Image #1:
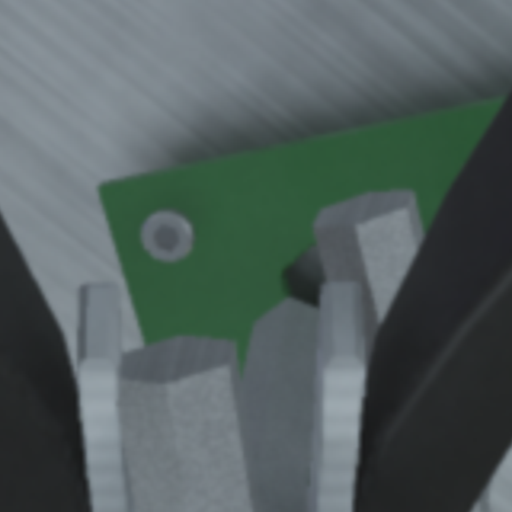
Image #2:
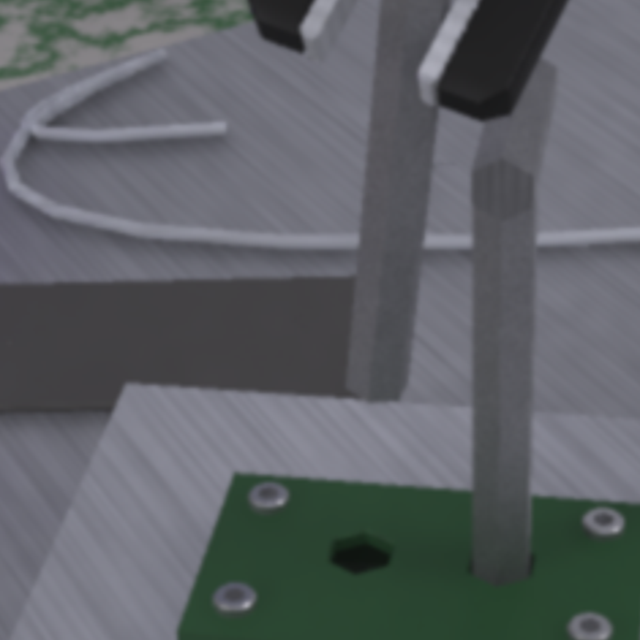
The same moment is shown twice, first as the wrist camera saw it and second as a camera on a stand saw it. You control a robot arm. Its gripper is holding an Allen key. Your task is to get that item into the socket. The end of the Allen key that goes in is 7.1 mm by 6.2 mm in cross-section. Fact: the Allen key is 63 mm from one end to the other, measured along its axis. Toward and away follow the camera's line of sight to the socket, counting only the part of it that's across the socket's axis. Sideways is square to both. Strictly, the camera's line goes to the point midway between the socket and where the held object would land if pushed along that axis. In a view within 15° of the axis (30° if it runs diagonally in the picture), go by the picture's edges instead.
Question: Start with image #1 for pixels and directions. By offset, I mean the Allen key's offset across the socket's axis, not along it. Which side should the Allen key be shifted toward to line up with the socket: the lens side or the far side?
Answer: the far side

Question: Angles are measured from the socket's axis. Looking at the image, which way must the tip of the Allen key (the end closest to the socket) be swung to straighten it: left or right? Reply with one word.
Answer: right

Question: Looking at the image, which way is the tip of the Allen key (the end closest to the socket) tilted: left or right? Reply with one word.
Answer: left

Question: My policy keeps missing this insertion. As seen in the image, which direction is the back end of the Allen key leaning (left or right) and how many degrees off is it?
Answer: Right, 5 degrees

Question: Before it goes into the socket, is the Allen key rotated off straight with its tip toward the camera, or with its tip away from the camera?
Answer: It's rotated with its tip away from the camera.

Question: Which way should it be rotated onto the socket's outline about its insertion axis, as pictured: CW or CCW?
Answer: CCW

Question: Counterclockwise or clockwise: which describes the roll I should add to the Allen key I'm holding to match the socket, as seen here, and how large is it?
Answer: Counterclockwise, 7°.
